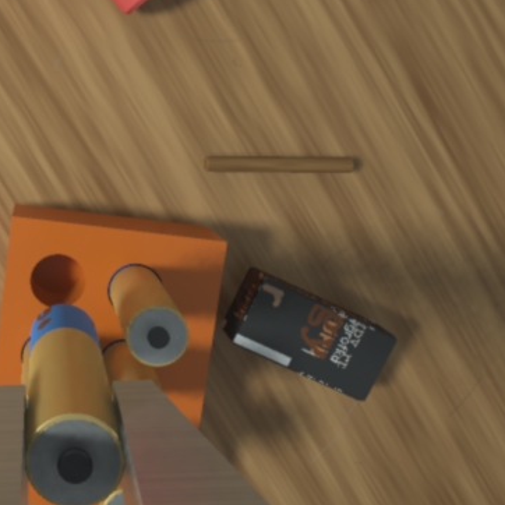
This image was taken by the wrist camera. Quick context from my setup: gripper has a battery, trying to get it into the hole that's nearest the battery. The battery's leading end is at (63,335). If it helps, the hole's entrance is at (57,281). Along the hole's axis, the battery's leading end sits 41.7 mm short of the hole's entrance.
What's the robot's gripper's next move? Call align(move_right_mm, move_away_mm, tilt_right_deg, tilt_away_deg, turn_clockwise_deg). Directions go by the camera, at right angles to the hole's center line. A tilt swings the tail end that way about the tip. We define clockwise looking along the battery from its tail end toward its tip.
align(-0.1, -0.1, 0, 0, 0)
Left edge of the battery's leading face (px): (31,338)
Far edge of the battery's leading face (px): (66,367)
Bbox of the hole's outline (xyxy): [30, 254, 85, 308]
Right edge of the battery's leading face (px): (96,332)
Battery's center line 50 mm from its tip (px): (74,463)
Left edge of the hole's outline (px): (30,283)
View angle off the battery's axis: 20°
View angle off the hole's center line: 16°
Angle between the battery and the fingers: 5°
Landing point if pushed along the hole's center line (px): (58,281)
